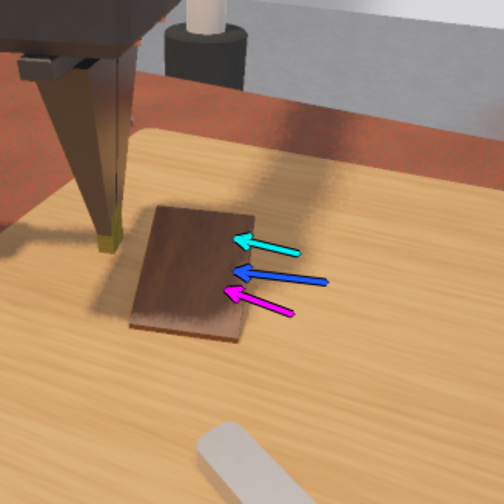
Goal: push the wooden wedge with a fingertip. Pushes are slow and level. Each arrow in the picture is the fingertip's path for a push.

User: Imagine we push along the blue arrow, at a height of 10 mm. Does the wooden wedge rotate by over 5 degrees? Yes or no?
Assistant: No

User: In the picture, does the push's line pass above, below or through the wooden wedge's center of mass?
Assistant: Through it

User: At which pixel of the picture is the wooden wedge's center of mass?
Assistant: (197, 268)

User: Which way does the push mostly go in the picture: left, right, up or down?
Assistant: left

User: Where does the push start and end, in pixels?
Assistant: From (325, 282) to (236, 271)
